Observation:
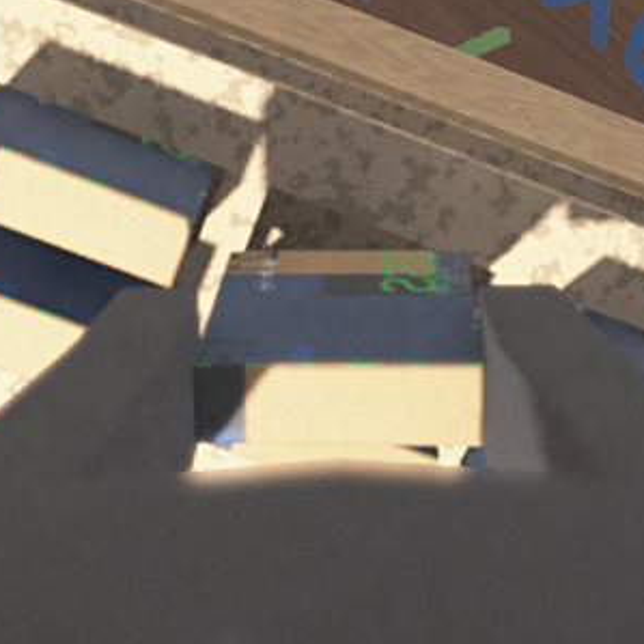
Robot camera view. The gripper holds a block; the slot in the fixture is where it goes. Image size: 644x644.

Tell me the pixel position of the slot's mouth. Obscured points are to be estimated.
(367, 268)
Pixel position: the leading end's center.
(348, 283)
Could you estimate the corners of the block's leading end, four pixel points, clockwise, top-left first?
(230, 249), (466, 249), (465, 316), (233, 316)
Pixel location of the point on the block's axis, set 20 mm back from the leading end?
(342, 348)
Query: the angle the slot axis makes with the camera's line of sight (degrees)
18
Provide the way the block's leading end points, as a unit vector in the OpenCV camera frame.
[0.05, -0.30, 0.95]
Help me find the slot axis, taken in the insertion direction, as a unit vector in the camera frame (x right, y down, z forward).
[0.04, -0.31, 0.95]
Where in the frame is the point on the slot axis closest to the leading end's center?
(367, 290)
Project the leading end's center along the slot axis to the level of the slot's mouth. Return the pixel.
(349, 261)
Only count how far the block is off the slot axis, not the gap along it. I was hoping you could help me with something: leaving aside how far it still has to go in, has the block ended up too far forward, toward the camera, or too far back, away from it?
forward
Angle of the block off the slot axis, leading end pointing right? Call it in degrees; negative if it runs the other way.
1
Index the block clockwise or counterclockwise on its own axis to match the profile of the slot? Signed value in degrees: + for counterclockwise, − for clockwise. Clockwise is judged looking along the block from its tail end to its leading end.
-22
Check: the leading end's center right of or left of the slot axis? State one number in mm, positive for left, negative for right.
2
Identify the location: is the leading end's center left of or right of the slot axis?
left
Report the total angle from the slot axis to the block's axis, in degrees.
1
